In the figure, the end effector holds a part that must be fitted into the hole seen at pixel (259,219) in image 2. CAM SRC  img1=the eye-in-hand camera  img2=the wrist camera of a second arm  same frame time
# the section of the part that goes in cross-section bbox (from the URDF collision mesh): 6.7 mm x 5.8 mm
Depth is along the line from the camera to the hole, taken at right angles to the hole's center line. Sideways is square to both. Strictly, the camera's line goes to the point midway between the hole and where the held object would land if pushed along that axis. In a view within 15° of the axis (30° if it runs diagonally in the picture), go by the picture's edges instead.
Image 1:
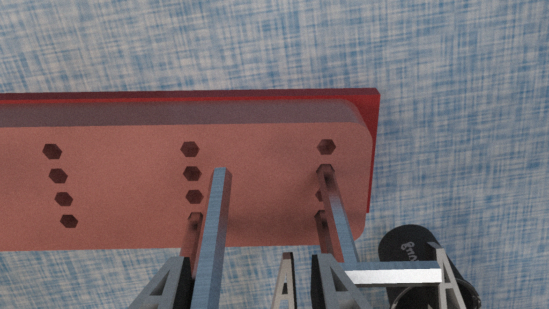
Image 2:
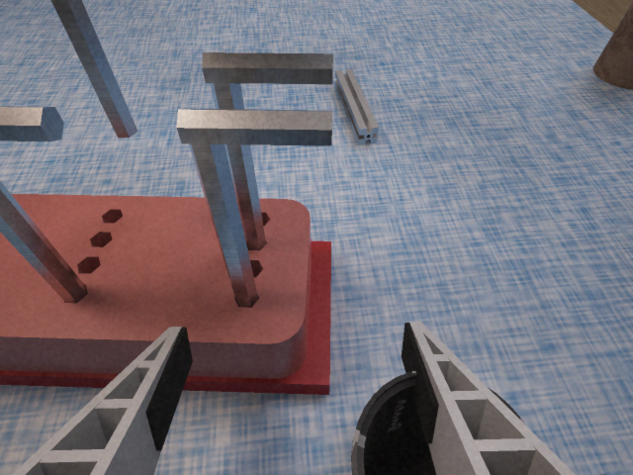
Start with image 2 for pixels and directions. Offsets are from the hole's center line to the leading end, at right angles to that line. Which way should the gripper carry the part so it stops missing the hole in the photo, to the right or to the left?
It should carry it to the right.
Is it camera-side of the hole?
No.
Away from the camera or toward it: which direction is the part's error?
Away from the camera.
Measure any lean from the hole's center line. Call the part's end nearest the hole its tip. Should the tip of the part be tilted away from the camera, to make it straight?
No
